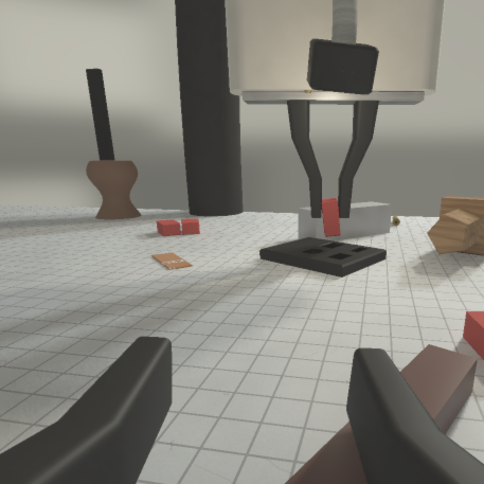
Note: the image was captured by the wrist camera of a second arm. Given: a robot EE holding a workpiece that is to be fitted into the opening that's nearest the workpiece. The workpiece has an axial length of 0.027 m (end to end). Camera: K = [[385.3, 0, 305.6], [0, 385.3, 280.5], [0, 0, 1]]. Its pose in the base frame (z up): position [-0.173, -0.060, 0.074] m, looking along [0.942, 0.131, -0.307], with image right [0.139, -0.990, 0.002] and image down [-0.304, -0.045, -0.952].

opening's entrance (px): (332, 245)
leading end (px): (332, 234)
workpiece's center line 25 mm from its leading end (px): (329, 202)
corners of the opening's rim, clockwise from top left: (319, 245), (332, 242), (344, 244), (332, 248)
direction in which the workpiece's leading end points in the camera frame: [0.12, 0.94, 0.31]
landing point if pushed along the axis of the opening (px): (332, 245)
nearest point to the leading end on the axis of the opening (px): (332, 234)
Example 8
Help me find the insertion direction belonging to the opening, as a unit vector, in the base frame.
[0.00, 0.00, -1.00]
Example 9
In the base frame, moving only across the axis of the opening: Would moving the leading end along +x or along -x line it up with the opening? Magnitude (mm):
Unclear from this view: probably between 5 mm -x and 11 mm +x. I'd look again from closer, or from another side.
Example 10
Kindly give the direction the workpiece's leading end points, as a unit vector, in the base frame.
[0.02, -0.12, -0.99]
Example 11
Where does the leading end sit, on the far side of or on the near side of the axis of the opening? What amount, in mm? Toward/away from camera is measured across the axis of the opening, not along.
Can't tell exactly from this view: somewhere between 4 mm to the near side and 12 mm to the far side. I'd look again from closer, or from another side.
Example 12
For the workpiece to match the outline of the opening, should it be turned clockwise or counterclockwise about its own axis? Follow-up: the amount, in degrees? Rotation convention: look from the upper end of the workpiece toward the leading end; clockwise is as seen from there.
clockwise, 39°
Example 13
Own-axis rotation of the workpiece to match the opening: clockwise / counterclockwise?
clockwise
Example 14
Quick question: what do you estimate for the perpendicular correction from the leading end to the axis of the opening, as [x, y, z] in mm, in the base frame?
[0.0, 0.0, 0.0]
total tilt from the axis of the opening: 7°
